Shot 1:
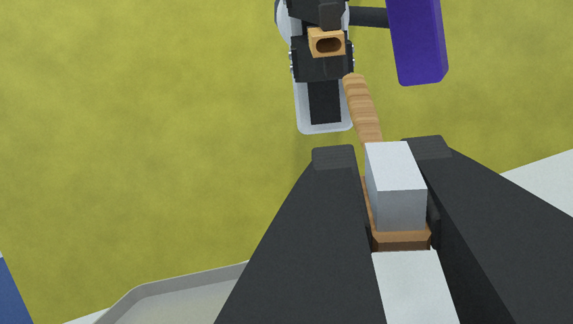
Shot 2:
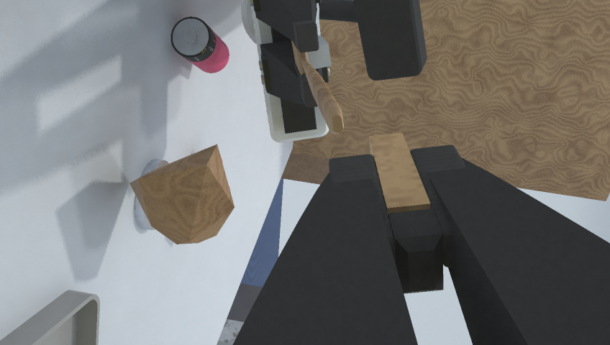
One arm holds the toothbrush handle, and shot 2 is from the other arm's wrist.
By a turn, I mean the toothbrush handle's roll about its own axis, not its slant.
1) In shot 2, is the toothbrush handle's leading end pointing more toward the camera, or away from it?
toward

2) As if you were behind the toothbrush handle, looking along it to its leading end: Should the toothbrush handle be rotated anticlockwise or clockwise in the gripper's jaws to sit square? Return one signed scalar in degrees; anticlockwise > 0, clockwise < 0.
3

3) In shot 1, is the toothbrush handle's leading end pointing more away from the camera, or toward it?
away
